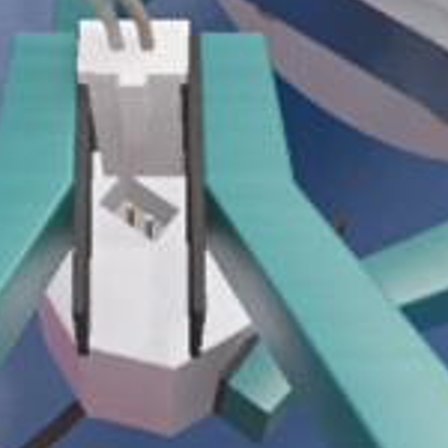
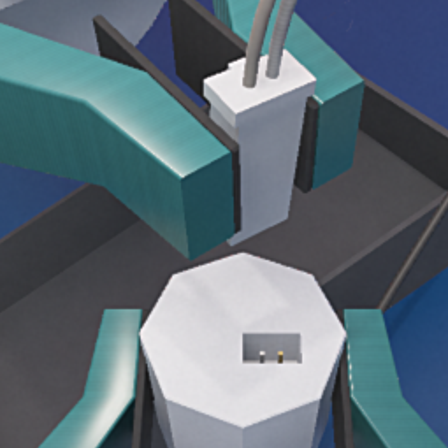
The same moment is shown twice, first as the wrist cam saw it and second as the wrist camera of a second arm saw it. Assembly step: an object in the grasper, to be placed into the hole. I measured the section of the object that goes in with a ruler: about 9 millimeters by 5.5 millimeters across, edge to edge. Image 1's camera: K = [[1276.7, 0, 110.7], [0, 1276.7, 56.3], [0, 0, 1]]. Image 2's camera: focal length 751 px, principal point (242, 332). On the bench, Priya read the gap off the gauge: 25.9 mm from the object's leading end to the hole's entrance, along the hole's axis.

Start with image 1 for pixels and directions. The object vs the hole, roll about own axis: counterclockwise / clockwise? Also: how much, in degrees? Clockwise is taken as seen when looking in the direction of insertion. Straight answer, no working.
34° counterclockwise
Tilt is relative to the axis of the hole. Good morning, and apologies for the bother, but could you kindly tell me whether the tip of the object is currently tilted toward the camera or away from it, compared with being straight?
Toward
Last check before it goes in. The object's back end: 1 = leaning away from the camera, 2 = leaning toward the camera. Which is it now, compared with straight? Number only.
1
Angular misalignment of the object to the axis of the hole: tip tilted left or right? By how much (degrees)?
3° right
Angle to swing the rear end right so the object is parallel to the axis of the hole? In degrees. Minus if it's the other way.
3
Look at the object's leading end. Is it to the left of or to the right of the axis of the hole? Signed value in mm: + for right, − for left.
0.8
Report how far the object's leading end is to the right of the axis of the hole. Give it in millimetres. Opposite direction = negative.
0.8
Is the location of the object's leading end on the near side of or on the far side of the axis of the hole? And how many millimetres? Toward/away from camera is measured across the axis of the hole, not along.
5.5 mm to the near side
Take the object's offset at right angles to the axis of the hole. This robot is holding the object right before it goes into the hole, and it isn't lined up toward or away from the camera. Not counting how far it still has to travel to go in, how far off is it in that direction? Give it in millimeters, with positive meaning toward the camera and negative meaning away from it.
+5.5 mm
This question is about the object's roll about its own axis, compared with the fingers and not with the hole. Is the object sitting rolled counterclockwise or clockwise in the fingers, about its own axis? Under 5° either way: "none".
none
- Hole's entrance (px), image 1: (139, 206)
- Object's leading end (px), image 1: (144, 156)
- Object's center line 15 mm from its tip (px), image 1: (137, 87)
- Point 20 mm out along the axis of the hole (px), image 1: (137, 137)
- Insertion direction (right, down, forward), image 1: [0.03, 0.51, 0.86]
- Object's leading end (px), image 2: (247, 220)
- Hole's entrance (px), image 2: (271, 348)
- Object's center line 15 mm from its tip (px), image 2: (255, 133)
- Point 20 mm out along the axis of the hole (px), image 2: (276, 270)
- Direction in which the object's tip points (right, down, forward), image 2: [-0.06, 0.54, 0.84]
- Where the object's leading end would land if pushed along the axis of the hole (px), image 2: (246, 327)
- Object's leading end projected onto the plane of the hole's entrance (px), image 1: (145, 246)
